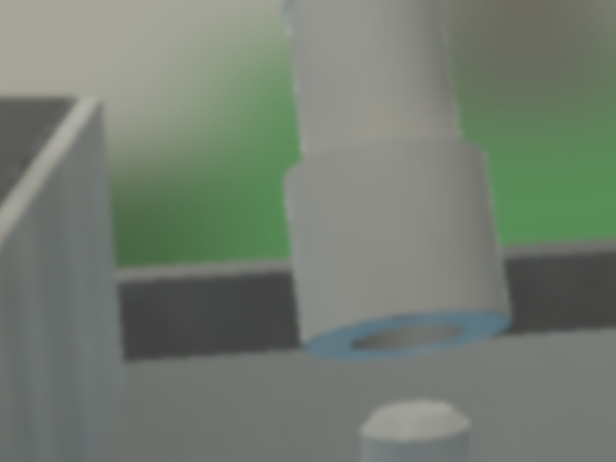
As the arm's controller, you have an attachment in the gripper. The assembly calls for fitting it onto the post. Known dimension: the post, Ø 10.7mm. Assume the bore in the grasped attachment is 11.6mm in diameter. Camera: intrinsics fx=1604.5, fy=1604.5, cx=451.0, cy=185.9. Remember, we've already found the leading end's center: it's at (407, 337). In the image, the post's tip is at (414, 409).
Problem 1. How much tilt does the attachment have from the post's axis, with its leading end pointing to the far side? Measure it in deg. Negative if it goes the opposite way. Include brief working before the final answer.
If it were straight, the attachment would be seen about 80° from end-on
It's seen about 101° from end-on
Its tail end leans 101 - 80 = 21° to the far side, so its leading end points to the near side
So: -21
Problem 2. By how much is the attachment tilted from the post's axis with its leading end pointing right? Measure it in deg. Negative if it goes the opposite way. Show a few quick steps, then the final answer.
Leading end at (407, 337)
30 mm back along its center line: (369, 54)
If it were straight, that would be at (390, 31)
The difference has a component of 23.6 px left
At about 9.99 px/mm, that's 23.6 / 9.99 = 2.4 mm
Its tail end leans asin(2.4 / 30) = 5° that way, so its leading end points right
So: +5
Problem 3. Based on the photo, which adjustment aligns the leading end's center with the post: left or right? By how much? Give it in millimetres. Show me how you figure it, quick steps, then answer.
Leading end at (407, 337), post at (414, 409)
Gap along the axis ≈ 7.2 mm
Pushed straight on, it lands at (411, 409)
Its miss has a component of 2.5 px left
Scale that way ≈ 10.14 px/mm
Offset = 2.5 / 10.14 = 0.2 mm
So: 0.2 mm right
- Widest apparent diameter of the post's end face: 73 px
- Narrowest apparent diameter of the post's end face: 16 px
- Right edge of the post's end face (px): (450, 407)
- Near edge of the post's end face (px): (414, 417)
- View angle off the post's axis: 77°
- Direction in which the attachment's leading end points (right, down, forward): [0.14, 0.95, -0.27]
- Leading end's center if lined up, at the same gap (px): (410, 337)
